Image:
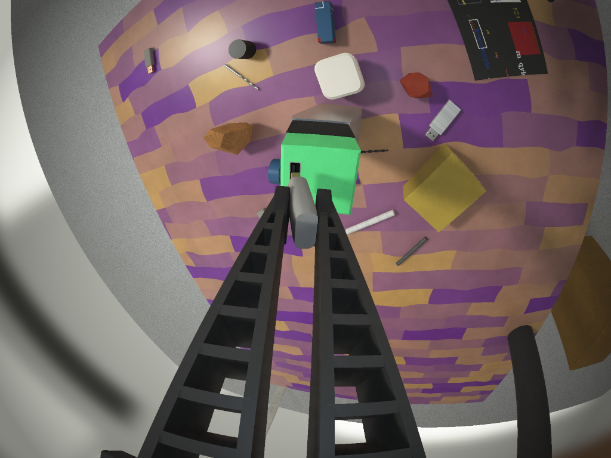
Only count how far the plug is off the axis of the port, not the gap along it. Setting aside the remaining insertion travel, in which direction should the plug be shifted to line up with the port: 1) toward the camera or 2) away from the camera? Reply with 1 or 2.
1

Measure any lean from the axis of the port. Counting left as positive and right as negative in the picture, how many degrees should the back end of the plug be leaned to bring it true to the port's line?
10°

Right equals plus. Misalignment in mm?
1 mm

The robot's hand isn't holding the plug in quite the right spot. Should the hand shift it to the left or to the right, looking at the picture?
It should shift it to the left.

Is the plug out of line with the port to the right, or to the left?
right
